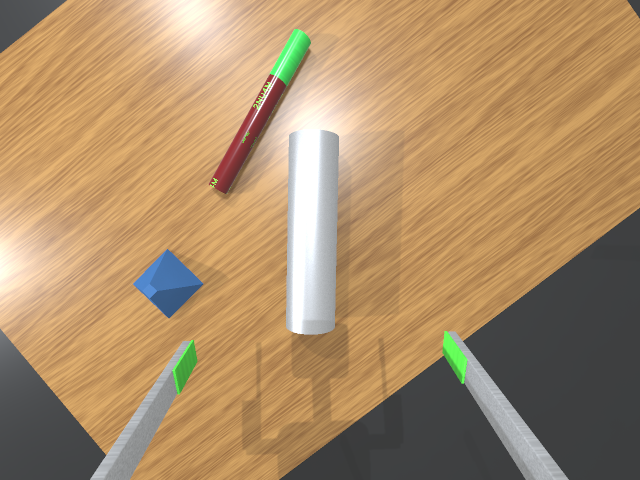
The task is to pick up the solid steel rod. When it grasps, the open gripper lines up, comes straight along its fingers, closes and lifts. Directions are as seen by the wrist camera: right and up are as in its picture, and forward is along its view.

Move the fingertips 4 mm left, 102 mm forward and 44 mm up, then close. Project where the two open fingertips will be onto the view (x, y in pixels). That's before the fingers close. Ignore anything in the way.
[249, 237] and [380, 233]

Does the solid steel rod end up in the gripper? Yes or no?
No

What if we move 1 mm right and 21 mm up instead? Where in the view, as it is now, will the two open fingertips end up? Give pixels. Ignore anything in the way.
[197, 296] and [444, 287]

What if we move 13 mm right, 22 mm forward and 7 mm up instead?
[244, 316] and [451, 309]
